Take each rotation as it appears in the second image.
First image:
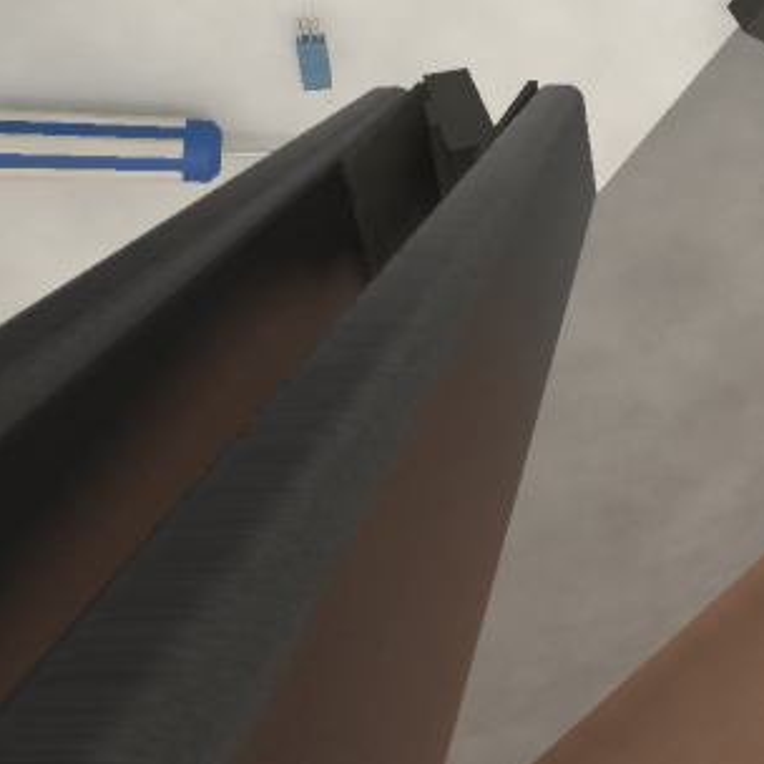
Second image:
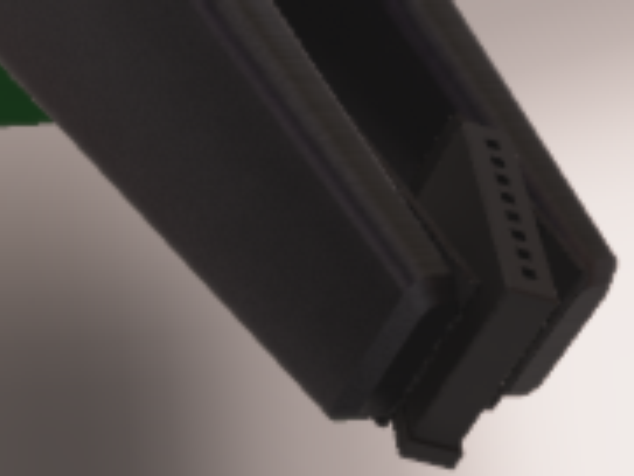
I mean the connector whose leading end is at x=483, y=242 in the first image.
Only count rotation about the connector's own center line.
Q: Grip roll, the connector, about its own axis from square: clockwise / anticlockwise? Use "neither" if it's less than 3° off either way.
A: Clockwise
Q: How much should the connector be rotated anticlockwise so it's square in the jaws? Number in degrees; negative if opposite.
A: +27
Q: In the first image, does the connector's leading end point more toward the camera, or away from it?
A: Away
